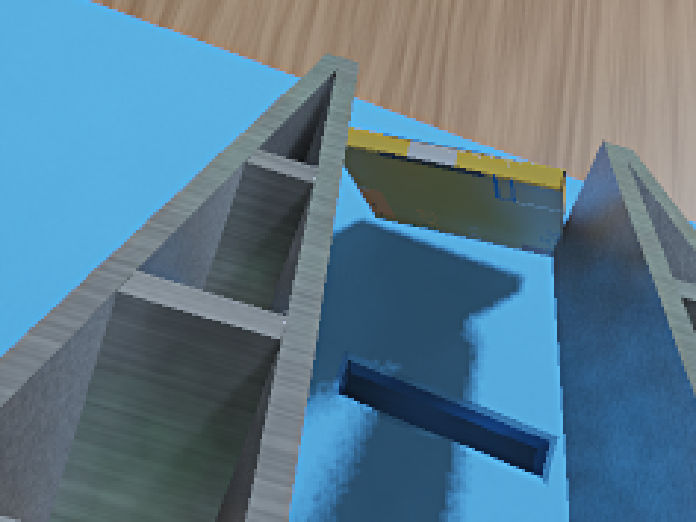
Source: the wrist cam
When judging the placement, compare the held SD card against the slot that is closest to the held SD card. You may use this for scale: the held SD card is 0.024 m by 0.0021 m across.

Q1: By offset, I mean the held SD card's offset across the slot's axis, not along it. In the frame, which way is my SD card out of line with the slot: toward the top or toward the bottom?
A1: top
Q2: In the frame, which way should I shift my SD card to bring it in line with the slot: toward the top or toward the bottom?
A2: bottom
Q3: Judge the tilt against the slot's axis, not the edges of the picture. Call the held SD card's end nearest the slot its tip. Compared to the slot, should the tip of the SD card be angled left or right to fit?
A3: Left.
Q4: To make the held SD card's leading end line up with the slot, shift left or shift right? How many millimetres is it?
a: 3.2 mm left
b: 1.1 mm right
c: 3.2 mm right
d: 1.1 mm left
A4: a
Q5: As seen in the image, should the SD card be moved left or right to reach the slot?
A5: Left
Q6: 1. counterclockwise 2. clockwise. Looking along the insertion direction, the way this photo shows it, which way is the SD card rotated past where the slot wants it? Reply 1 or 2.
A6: 1
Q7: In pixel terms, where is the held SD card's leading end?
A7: (469, 230)
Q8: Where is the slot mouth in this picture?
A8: (443, 416)
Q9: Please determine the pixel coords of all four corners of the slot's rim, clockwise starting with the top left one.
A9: (348, 358), (551, 441), (541, 477), (336, 392)
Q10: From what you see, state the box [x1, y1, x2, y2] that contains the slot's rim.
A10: [336, 358, 551, 477]
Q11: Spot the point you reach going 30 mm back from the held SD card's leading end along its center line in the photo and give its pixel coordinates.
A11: (447, 161)
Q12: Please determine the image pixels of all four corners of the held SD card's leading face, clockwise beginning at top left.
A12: (380, 202), (565, 242), (562, 259), (375, 218)
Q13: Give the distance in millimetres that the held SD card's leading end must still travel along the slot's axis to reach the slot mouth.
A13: Unclear when looking along the axis: roughly 0 to 13 mm. A look from the side would settle it.
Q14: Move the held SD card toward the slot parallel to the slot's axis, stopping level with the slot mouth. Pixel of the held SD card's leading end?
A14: (466, 239)
